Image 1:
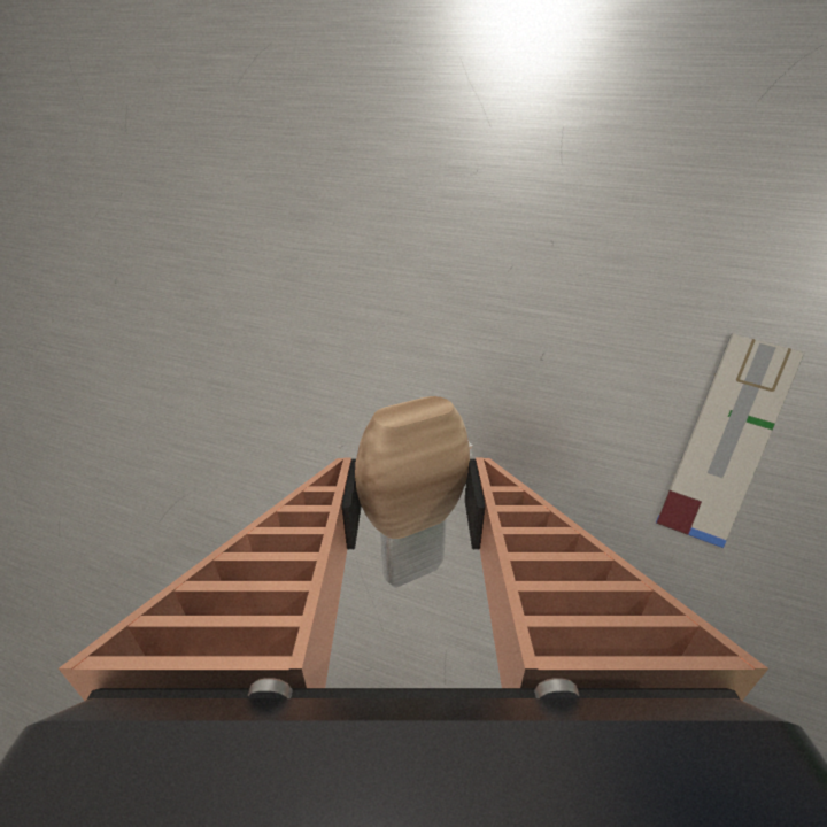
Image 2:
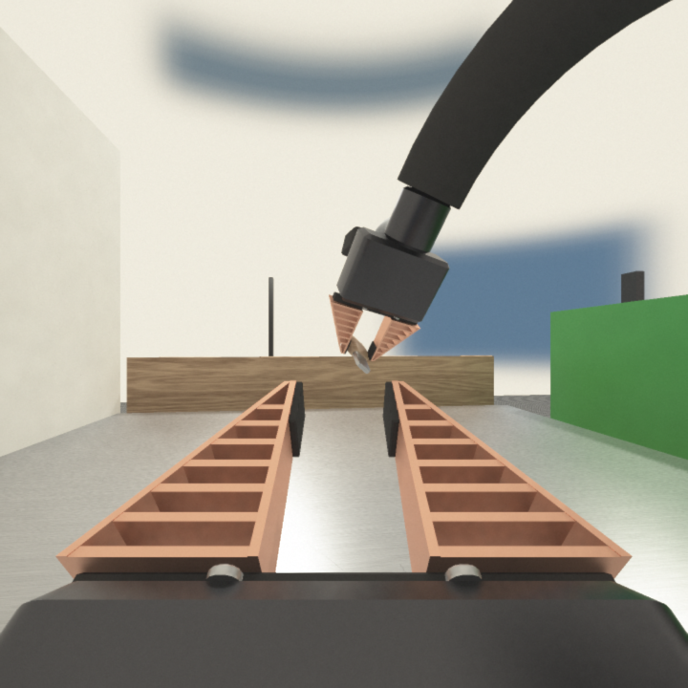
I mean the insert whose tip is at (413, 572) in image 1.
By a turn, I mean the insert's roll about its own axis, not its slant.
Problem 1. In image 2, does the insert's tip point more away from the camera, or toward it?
toward
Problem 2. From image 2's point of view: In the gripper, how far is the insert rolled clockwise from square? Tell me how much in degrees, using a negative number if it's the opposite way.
27
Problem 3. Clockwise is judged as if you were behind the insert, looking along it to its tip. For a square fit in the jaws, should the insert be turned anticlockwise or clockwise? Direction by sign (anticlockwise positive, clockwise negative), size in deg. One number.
-27
